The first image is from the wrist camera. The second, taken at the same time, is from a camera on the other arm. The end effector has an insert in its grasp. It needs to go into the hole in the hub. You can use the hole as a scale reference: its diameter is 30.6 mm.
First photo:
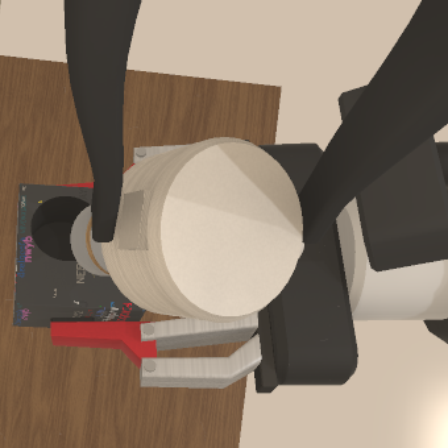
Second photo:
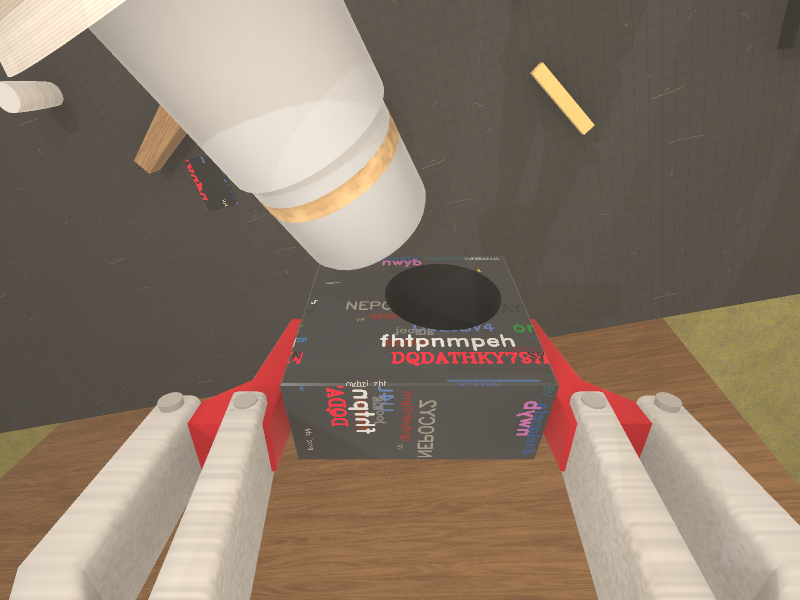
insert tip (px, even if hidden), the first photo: (102, 239)
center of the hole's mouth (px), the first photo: (67, 227)
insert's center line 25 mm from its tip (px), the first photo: (136, 237)
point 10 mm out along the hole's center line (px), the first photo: (70, 215)
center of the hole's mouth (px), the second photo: (442, 293)
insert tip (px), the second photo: (366, 219)
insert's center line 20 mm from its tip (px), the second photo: (311, 138)
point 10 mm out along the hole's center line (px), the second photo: (445, 260)
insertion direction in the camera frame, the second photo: [0.00, 0.81, 0.58]
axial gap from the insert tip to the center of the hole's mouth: 25 mm
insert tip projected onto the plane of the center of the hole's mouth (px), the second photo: (372, 317)
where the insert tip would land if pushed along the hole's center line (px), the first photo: (92, 268)
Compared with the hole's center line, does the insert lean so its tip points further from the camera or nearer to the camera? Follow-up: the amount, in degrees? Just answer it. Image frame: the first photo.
20 degrees further
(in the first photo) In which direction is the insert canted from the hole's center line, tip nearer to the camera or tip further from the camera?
further
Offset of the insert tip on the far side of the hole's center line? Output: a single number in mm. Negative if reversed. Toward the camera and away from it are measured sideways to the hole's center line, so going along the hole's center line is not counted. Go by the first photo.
-15
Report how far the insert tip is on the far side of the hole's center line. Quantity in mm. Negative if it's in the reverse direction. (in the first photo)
-15
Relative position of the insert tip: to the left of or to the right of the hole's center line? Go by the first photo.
right
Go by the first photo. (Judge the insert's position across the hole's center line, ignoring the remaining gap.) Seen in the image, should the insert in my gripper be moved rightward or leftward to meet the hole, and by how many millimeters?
Leftward, 14 mm
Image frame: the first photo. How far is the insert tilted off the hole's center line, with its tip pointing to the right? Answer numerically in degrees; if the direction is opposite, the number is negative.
-23
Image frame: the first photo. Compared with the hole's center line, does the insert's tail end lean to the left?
no
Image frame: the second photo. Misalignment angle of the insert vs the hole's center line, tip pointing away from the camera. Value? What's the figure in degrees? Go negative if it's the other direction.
+20
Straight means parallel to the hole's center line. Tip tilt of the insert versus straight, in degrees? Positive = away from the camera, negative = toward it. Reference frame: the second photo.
+20°
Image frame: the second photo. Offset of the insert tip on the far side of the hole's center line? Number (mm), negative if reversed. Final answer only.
-11
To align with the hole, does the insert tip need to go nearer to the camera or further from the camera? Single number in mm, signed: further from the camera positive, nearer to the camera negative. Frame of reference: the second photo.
+11
